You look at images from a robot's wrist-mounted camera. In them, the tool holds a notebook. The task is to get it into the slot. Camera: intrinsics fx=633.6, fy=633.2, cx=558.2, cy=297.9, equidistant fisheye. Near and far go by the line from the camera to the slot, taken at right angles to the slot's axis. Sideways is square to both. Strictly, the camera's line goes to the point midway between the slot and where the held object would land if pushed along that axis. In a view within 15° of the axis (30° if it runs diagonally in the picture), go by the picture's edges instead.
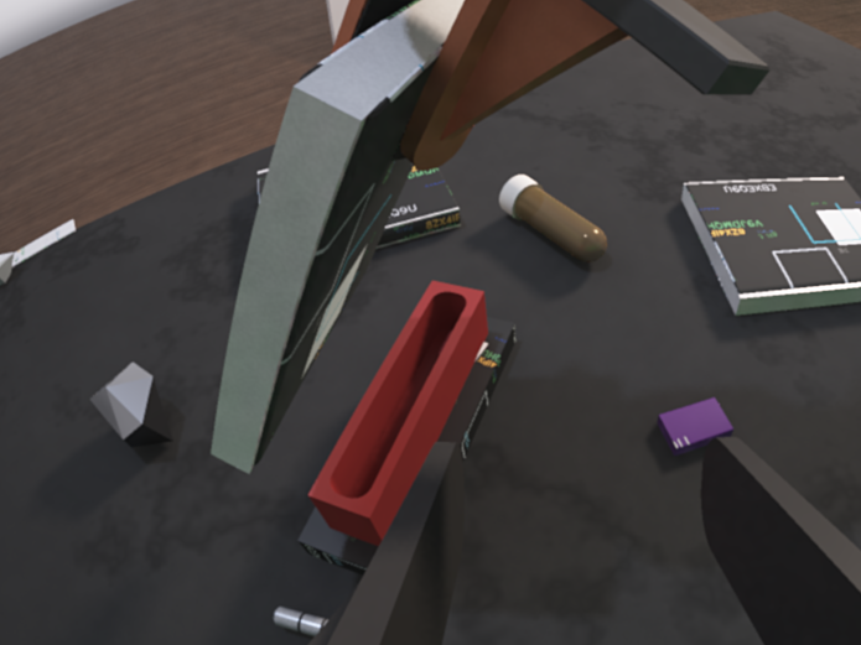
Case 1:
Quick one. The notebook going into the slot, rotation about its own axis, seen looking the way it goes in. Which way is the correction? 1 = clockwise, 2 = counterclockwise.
1
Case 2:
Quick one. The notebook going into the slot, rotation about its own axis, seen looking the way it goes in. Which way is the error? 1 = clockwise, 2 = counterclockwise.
2
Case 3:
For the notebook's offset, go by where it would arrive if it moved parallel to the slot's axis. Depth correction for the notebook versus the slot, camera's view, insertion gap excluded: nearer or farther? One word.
farther
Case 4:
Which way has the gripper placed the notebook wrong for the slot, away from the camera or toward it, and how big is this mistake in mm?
Toward the camera, 1.7 mm.
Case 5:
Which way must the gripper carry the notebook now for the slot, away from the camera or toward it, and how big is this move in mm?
Away from the camera, 1.7 mm.
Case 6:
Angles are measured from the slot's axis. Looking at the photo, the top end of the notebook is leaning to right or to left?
right
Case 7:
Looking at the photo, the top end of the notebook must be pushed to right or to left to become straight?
left
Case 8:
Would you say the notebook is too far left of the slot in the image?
Yes
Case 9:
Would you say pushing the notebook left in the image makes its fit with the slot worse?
Yes
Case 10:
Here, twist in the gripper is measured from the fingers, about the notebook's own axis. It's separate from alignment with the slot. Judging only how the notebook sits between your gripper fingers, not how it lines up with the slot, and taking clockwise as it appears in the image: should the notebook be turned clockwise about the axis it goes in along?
Yes
